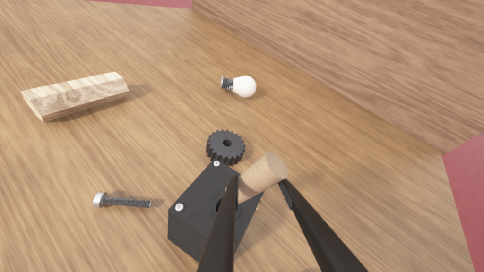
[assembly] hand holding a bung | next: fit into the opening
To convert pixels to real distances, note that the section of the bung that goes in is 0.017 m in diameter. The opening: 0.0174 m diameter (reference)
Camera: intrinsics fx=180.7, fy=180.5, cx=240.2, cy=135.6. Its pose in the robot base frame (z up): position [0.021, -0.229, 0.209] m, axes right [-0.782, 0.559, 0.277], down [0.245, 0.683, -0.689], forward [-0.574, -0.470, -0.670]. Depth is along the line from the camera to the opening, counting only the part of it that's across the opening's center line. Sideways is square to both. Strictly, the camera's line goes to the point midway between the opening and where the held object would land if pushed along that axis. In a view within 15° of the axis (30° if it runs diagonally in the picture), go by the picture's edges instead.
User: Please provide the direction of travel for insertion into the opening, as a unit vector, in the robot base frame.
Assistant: [0.00, 0.00, -1.00]

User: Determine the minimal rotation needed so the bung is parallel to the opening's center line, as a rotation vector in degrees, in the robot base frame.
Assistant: [11, 19, 0]

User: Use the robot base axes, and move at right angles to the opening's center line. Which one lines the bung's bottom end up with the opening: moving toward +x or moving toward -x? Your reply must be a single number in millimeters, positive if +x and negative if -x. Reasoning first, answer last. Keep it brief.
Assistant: Move to the right ≈ 0.0 mm, along [-0.50, 0.86, 0.00]
Move further from the camera ≈ 0.0 mm, along [-0.86, -0.50, 0.00]
x: 0.0 × -0.5 + 0.0 × -0.86 = 0.0 mm
Answer: 0.0

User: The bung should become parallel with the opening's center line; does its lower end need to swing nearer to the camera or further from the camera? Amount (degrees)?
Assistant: 11° further

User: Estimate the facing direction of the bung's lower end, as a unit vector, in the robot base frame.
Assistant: [0.32, -0.19, -0.93]

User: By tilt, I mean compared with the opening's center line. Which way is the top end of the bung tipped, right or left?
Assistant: It's tipped right.

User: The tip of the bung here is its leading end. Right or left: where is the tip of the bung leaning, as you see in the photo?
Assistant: left

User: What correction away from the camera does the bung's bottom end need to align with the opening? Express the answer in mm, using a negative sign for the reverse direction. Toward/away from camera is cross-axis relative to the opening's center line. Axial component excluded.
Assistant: 0.0

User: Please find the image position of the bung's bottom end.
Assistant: (233, 195)

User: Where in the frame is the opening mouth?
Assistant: (226, 207)

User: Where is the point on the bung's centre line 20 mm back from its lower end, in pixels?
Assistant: (251, 182)

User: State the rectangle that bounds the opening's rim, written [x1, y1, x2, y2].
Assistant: [215, 197, 237, 219]

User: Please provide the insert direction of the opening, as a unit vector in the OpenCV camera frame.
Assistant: [-0.28, 0.69, 0.67]

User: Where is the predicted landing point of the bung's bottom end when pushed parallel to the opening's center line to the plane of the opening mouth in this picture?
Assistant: (226, 207)

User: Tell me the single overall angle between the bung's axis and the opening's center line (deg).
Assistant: 22
